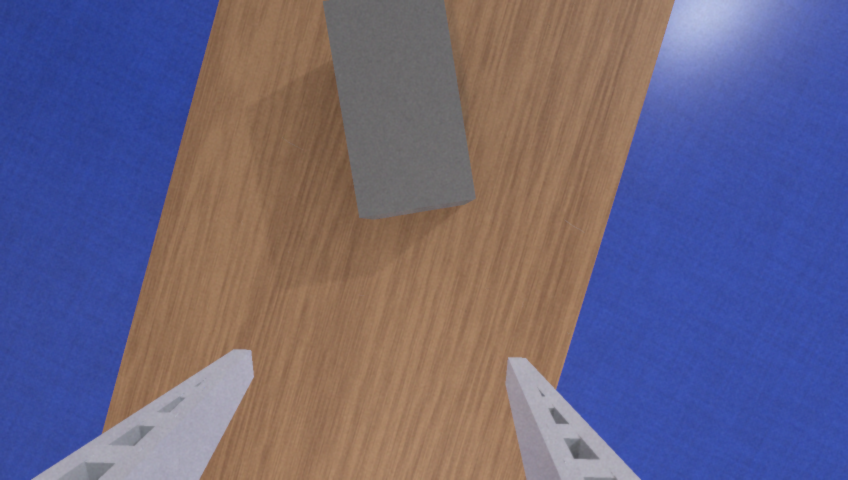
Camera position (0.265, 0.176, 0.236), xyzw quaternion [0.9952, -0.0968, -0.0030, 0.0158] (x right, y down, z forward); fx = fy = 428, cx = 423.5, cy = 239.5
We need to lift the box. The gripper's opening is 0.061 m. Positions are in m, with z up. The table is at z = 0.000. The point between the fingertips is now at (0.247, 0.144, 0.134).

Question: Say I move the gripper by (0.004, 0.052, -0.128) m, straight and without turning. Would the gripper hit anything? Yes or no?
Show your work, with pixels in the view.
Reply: Path of the gripper's tip: (379, 367) to (394, 192)
Height above the table: 0.134 m to 0.006 m
After 0.112 m, a finger hits the box at (456, 203).
Answer: Yes

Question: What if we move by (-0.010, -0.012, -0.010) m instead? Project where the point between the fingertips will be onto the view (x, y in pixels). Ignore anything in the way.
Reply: (355, 404)

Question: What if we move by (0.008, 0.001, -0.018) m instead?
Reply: (414, 335)

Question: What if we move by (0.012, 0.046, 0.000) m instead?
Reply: (390, 169)

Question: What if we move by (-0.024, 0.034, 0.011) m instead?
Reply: (231, 248)

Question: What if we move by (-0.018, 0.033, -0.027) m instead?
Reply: (308, 243)

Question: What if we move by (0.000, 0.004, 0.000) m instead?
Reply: (376, 350)

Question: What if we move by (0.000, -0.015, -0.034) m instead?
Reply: (399, 377)

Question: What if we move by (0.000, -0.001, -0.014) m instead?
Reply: (386, 354)
